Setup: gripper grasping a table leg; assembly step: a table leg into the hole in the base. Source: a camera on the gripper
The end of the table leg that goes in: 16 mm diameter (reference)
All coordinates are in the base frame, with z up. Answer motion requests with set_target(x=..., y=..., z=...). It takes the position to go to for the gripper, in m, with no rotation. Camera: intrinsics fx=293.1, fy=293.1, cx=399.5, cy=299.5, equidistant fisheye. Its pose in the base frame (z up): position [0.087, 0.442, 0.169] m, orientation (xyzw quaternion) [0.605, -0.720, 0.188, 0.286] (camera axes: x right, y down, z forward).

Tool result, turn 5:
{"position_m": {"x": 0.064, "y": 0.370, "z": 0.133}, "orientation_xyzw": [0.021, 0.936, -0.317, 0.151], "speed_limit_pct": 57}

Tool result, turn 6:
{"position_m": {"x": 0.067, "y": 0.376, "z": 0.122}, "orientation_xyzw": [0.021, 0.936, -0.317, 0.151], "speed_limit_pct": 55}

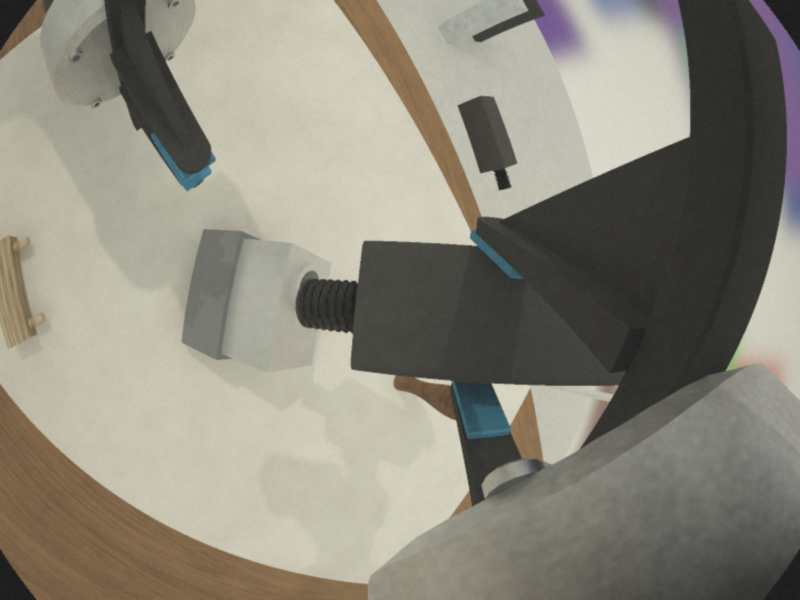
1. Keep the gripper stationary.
set_target(x=0.067, y=0.376, z=0.122)
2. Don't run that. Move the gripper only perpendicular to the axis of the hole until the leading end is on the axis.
set_target(x=0.063, y=0.351, z=0.105)
